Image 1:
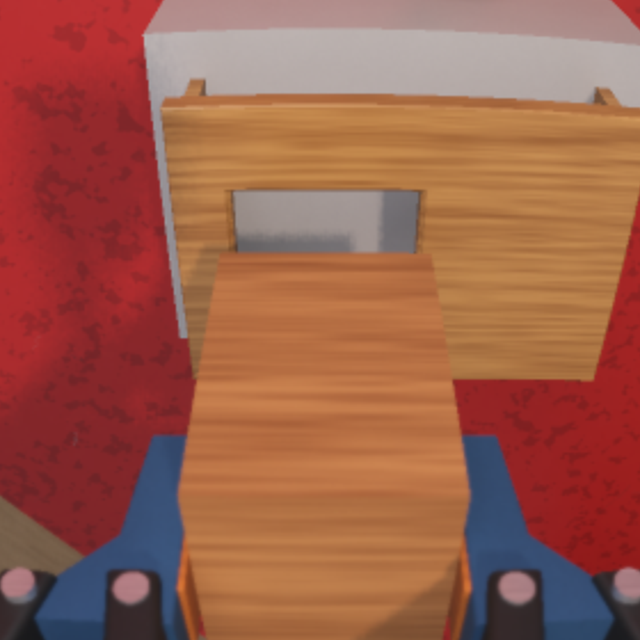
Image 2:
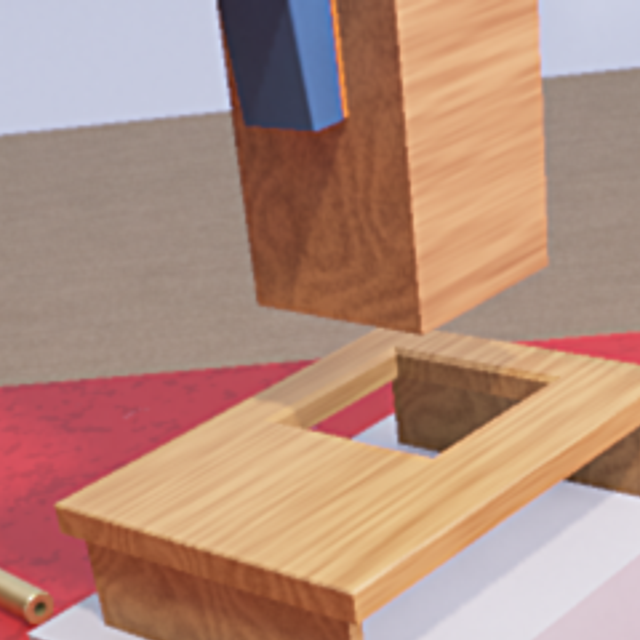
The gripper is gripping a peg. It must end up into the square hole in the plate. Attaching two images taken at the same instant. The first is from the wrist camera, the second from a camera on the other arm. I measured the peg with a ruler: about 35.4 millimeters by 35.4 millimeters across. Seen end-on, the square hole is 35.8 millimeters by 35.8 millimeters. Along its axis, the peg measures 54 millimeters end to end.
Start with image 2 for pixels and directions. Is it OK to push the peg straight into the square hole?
Yes. It's lined up and straight, so slide it straight in.
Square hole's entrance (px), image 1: [325, 271]
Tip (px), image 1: [325, 335]
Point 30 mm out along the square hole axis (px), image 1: [325, 370]
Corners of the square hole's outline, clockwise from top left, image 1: [230, 194], [421, 194], [410, 342], [241, 342]
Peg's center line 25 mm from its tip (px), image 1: [325, 433]
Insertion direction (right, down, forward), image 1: [0.00, -0.70, 0.72]
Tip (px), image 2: [402, 285]
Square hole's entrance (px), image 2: [412, 398]
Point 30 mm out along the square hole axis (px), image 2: [396, 228]
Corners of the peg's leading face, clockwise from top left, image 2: [257, 305], [385, 241], [547, 265], [422, 335]
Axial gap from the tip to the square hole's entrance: 20 mm
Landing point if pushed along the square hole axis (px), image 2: [412, 398]
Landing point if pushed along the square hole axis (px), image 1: [325, 271]
